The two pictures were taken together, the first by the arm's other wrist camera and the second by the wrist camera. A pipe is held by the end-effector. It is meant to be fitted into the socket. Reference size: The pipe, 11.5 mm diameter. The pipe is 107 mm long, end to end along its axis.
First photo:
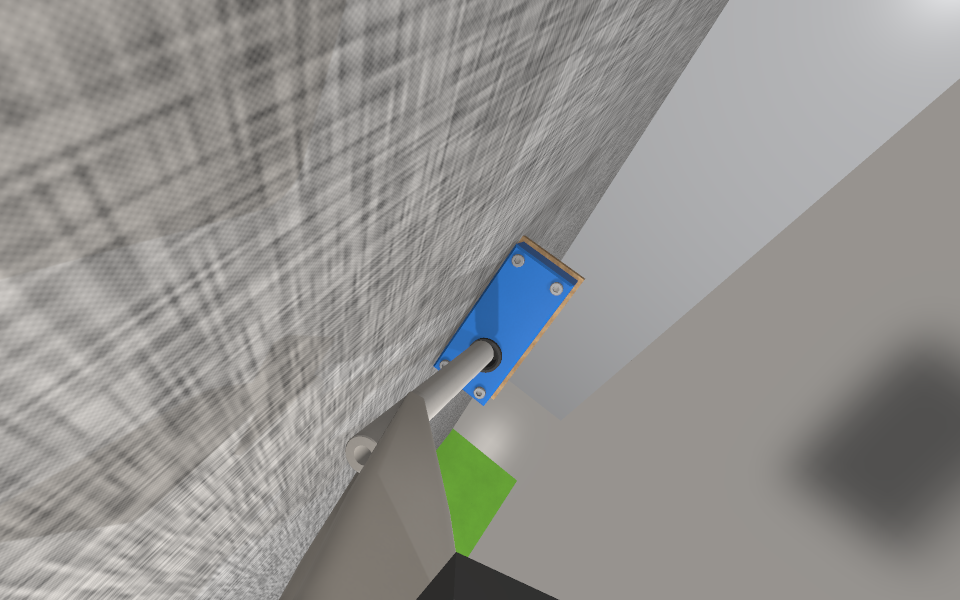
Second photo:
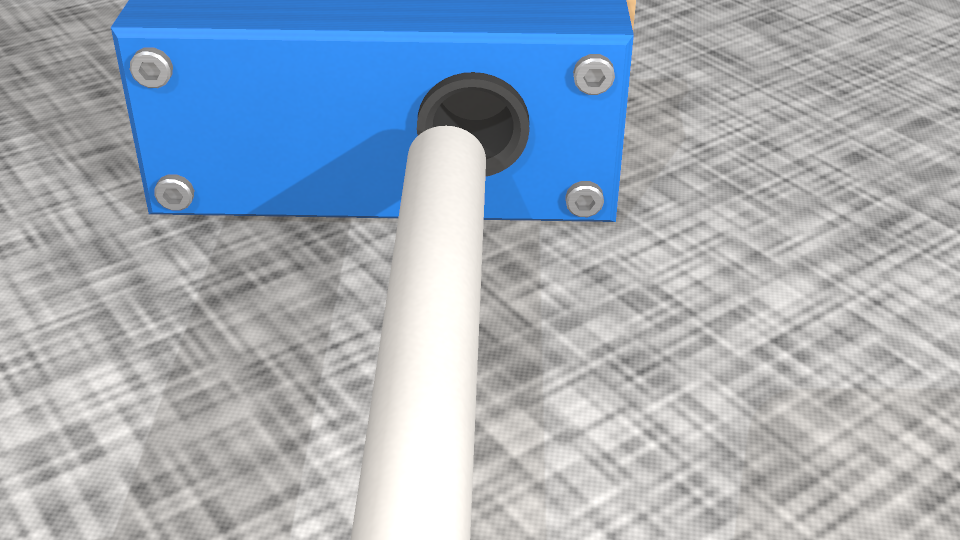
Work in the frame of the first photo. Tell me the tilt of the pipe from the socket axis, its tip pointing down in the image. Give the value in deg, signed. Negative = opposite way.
+1

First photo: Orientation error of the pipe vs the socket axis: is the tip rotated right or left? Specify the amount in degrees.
0°

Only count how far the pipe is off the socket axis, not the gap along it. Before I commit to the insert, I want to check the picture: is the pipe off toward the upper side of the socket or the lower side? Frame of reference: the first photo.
It's off toward the upper side in the picture.
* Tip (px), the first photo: (481,352)
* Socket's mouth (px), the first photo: (484,355)
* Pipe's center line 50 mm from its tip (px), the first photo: (442,387)
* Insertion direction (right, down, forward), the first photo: [0.30, -0.17, 0.94]
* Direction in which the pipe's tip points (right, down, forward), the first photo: [0.30, -0.16, 0.94]
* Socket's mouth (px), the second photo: (472,130)
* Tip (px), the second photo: (446,160)
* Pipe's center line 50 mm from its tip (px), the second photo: (424,396)
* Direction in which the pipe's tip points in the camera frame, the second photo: [0.03, -0.60, 0.80]
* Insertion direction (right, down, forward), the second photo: [0.02, -0.60, 0.80]
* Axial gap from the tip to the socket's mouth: 6.9 mm
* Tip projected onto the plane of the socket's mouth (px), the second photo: (448,136)
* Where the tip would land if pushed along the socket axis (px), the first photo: (486,348)
